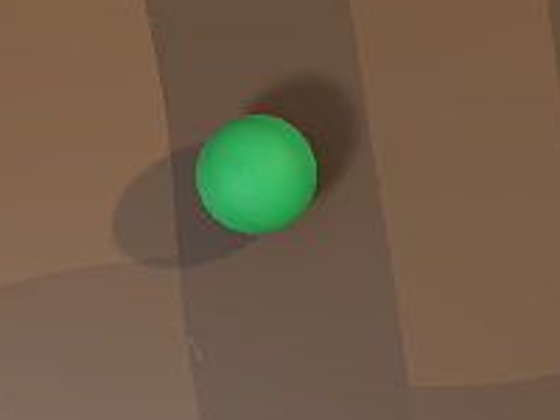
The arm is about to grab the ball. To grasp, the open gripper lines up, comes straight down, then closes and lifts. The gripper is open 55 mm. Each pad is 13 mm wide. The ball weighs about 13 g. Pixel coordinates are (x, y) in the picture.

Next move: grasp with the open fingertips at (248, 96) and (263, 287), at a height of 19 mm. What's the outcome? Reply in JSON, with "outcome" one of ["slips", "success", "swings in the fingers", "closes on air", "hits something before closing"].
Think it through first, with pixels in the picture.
Way in: clear.
The fingers overlap it by 15 mm from their tips.
Width at the pads: 33 mm
Once gripped, the pads press on it about 10° from head-on.
Weight: about 13 g
Center of mass: (256, 173), 0 mm horizontally from the middle of where it's gripped
The pads can hold that.
Answer: {"outcome": "success"}
